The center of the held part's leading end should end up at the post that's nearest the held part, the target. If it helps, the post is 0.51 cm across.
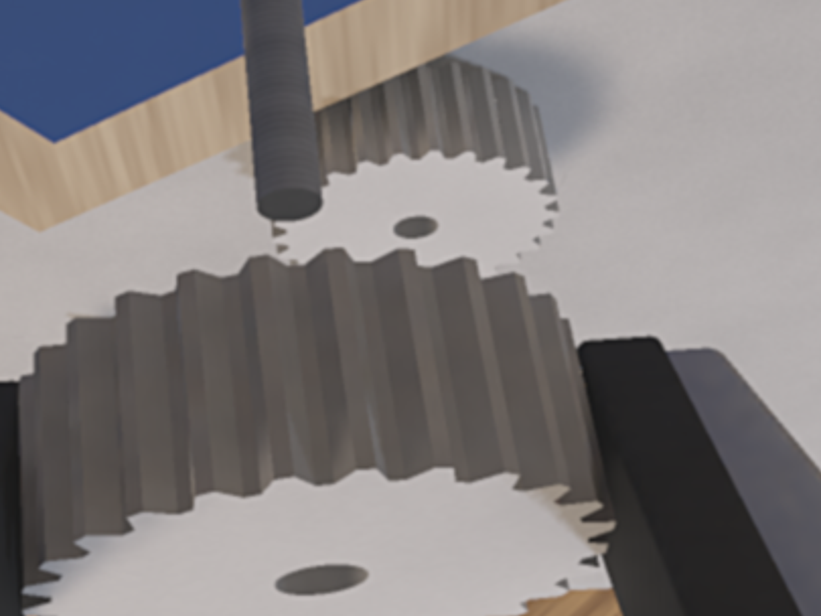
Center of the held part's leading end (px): (296, 377)
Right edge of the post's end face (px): (323, 202)
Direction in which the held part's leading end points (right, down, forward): [-0.10, -0.78, 0.62]
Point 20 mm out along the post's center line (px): (313, 461)
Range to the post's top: 13.4 cm
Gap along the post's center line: 12 mm
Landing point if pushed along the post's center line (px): (283, 233)
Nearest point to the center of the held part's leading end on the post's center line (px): (303, 351)
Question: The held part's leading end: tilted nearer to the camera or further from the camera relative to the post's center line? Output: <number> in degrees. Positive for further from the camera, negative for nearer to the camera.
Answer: -2
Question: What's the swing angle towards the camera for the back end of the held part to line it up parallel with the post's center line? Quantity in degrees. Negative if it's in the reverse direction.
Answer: +2
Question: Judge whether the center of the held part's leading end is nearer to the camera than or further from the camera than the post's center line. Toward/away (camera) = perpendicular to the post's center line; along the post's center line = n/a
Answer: Further
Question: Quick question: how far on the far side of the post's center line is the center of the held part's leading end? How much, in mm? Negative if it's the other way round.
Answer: +4
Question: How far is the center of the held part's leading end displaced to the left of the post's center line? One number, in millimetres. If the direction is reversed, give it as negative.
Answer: +1
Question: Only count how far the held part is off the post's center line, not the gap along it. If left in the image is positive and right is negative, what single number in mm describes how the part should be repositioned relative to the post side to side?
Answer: -1 mm
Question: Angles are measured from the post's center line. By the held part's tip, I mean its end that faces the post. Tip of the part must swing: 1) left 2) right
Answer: 2
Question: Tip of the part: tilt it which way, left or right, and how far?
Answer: 2° to the right
